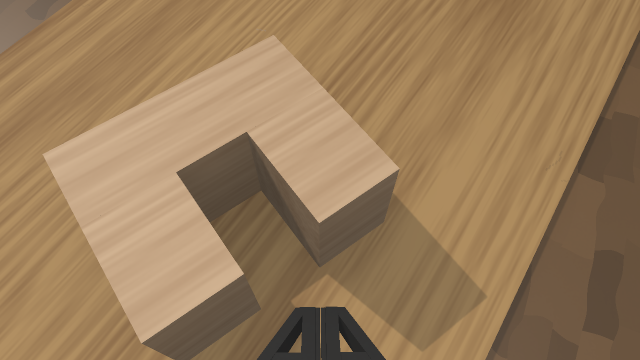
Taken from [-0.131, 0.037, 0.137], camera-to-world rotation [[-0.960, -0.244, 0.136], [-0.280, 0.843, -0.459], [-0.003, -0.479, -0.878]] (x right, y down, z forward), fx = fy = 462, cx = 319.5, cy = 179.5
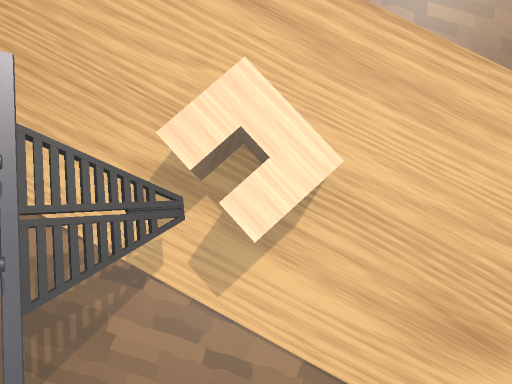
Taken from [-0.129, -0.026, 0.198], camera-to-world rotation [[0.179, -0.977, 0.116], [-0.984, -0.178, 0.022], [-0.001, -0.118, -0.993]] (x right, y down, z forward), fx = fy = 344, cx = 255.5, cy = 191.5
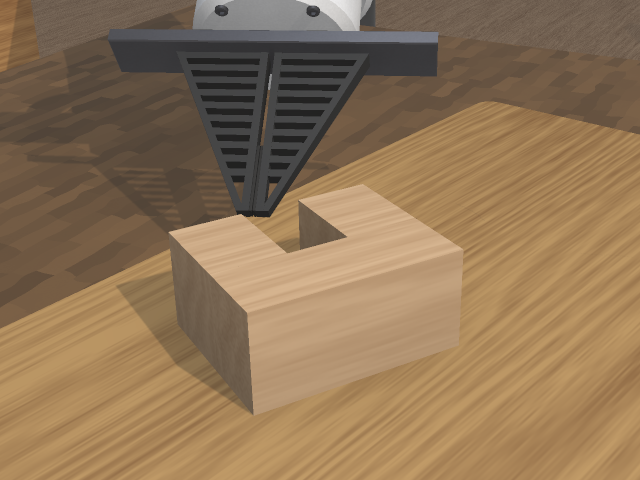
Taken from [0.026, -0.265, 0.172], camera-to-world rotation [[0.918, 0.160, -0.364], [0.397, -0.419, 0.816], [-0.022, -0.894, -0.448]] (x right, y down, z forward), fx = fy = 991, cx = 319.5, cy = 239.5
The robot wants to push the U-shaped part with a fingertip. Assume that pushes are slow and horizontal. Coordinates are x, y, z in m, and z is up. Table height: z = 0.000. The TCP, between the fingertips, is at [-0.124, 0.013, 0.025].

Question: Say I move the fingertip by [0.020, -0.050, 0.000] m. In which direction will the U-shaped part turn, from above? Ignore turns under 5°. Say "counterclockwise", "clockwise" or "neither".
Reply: counterclockwise

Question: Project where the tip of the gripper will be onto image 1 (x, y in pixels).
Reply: [301, 129]

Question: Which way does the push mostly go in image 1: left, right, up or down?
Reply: up

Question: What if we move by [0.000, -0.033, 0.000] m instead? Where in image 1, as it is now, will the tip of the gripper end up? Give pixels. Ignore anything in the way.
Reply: [354, 194]

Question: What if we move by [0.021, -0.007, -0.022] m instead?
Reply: [257, 285]
